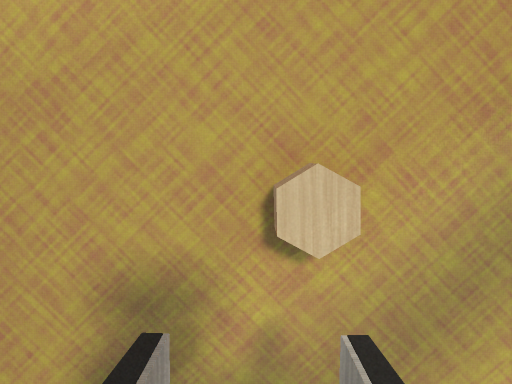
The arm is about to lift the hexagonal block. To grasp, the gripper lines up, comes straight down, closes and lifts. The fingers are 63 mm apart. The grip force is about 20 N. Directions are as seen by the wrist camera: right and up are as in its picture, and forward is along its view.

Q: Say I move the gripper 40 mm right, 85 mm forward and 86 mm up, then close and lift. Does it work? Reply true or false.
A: false
